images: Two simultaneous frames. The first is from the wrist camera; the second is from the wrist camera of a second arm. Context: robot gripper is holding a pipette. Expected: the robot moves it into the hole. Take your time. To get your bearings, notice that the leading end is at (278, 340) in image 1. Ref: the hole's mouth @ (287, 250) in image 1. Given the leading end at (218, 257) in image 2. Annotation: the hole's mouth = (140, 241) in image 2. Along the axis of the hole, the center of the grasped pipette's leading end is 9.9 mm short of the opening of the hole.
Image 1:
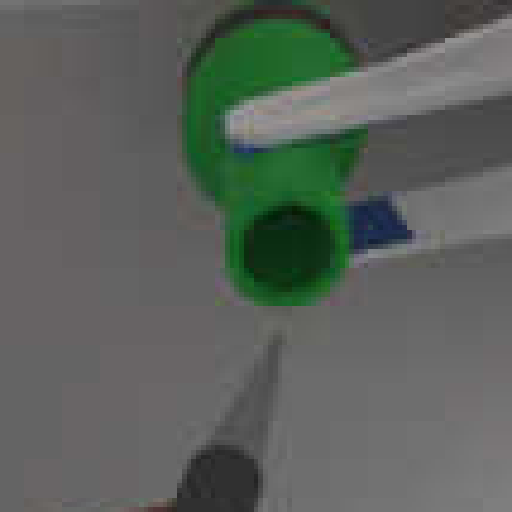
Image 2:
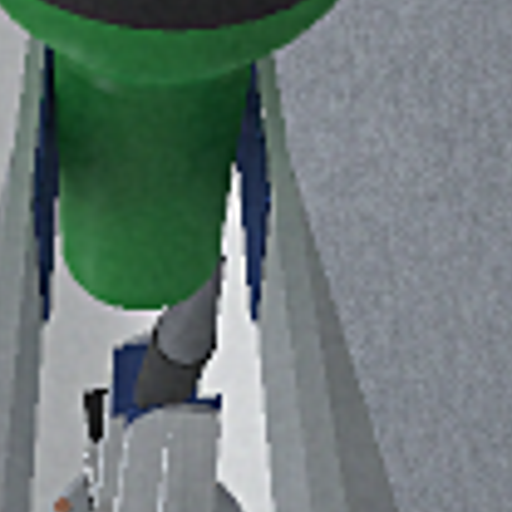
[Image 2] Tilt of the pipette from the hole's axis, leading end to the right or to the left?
right
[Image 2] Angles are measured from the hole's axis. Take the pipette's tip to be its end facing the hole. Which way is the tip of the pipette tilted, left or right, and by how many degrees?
Right, 4 degrees
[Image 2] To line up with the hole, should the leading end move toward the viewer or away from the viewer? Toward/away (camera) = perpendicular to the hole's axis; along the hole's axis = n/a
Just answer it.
toward
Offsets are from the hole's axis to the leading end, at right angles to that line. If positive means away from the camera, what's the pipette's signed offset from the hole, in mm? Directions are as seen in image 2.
+4.9 mm
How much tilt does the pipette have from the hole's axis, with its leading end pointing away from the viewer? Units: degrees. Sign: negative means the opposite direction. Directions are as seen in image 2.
-12
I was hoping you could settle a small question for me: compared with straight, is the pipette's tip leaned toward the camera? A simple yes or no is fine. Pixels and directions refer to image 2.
Yes
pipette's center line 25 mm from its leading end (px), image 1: (252, 408)
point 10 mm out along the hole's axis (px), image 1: (290, 274)
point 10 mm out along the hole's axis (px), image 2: (138, 276)
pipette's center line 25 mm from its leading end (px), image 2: (199, 303)
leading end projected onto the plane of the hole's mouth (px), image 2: (224, 222)
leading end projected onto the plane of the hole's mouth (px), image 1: (276, 315)
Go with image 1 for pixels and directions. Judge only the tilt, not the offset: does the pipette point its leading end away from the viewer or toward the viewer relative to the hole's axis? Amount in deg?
away, 2 deg
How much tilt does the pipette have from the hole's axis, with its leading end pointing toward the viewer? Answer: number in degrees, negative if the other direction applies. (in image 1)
-2
